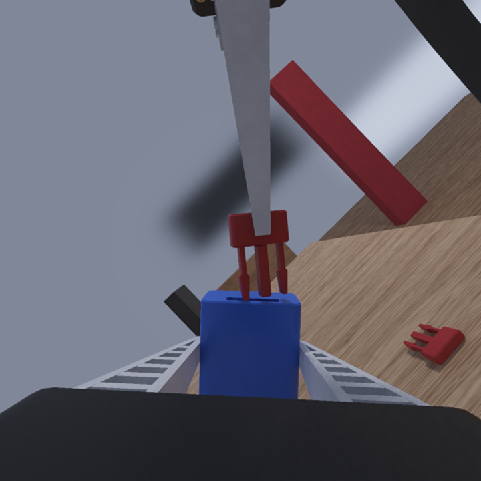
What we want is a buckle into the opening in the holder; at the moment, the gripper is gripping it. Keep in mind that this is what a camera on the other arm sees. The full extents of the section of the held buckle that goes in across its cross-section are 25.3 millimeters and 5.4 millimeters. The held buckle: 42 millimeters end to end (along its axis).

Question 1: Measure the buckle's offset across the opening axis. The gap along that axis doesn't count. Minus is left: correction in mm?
-6.1 mm
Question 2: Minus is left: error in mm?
6.1 mm
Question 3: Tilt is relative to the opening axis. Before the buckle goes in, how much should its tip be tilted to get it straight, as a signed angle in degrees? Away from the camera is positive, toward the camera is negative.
-2°
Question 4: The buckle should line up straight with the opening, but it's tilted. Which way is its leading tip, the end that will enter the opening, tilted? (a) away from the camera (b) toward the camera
a
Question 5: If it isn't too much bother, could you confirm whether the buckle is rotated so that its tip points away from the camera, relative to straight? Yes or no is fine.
Yes
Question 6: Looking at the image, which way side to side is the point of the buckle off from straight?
Right
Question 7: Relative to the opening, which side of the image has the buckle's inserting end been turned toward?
Right
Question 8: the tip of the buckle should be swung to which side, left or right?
left
